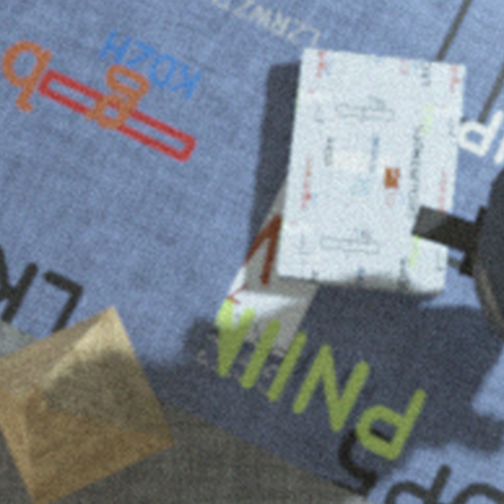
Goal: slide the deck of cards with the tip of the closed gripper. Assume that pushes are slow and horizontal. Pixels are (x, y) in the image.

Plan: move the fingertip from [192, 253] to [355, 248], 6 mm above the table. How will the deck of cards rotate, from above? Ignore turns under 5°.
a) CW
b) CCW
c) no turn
b
